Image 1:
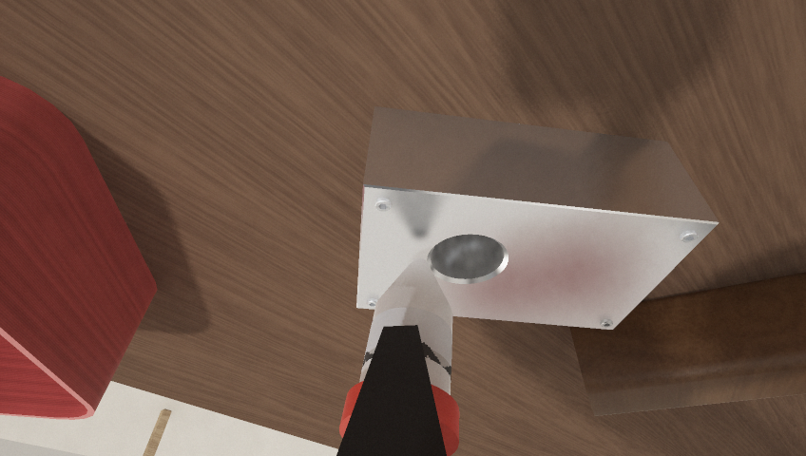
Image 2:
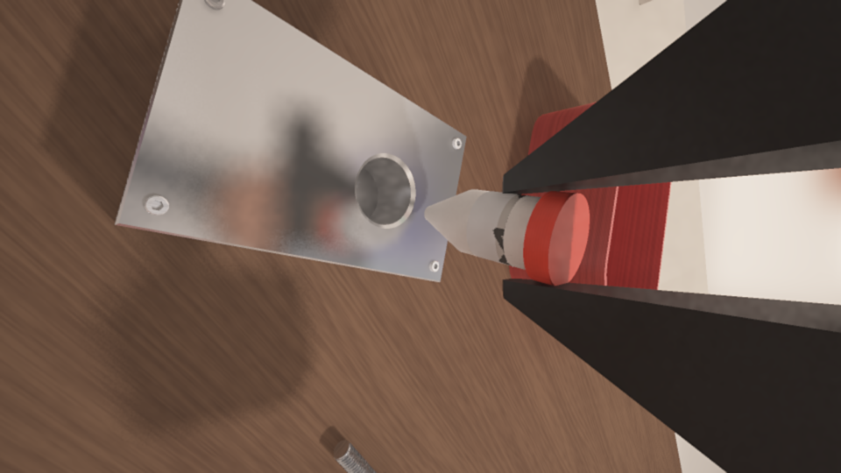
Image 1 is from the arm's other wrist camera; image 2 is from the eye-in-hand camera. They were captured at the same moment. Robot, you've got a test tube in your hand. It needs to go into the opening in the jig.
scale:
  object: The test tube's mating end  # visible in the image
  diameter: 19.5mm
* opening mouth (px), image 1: [467, 260]
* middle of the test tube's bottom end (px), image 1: [419, 264]
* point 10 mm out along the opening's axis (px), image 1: [469, 289]
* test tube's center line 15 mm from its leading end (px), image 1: [414, 305]
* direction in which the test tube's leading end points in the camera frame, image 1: [0.11, -0.64, 0.76]
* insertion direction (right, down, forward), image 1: [0.03, -0.74, 0.67]
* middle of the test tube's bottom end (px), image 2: [429, 213]
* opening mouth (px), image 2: [387, 191]
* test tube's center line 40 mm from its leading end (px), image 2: [539, 235]
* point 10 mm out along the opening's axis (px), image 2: [406, 189]
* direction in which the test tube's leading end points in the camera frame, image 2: [-0.70, -0.19, 0.69]
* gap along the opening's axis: 5.6 mm
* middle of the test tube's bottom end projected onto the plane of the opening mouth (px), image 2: [418, 213]
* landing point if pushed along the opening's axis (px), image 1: [419, 248]
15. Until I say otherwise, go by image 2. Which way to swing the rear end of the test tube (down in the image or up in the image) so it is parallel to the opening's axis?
up
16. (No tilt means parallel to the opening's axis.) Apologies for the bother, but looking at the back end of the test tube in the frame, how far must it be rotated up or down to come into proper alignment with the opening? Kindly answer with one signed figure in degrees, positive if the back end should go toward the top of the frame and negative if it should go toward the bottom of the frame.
+9°
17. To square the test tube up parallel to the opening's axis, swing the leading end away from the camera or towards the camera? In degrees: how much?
away, 3°
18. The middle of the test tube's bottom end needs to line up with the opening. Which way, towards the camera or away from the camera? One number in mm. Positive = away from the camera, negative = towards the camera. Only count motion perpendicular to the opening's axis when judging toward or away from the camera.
-13.0
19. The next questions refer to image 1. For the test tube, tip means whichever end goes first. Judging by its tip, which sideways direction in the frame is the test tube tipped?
Right
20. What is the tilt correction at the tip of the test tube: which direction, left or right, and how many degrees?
Left, 4°
